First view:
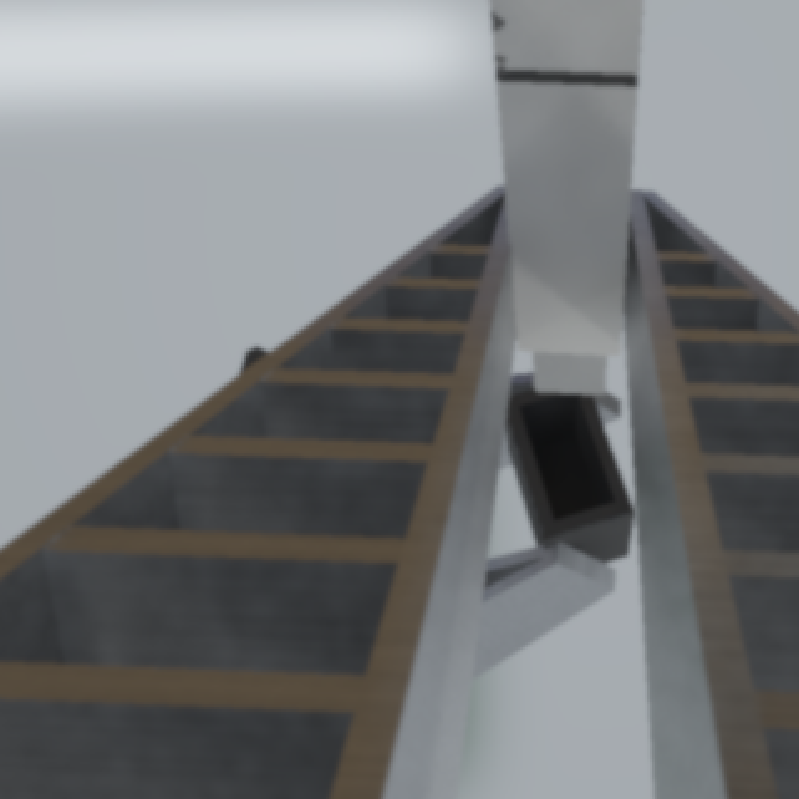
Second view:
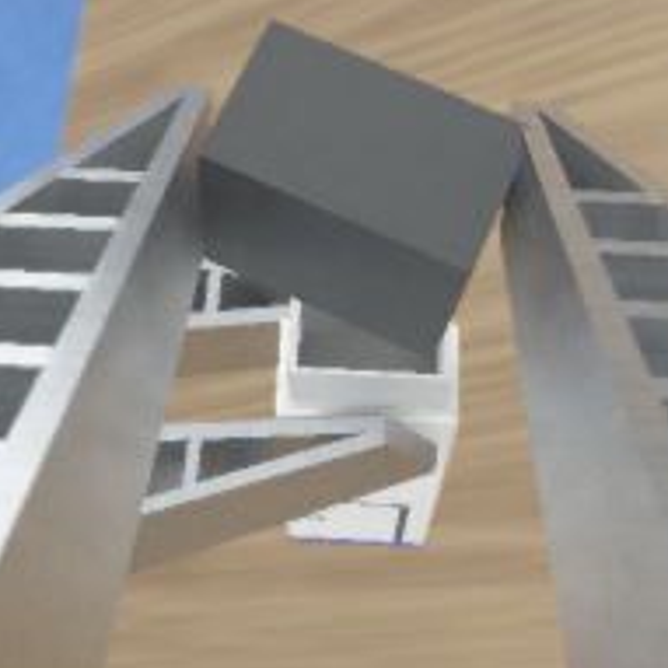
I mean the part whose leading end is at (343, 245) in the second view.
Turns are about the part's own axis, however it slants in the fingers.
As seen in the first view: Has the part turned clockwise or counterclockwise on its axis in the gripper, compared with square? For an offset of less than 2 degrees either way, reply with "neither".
Counterclockwise
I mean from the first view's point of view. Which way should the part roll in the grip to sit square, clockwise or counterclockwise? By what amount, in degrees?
Clockwise, 21 degrees
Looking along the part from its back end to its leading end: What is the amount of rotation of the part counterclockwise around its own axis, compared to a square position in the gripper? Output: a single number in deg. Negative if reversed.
-21
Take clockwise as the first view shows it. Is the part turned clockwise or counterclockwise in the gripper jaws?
Counterclockwise
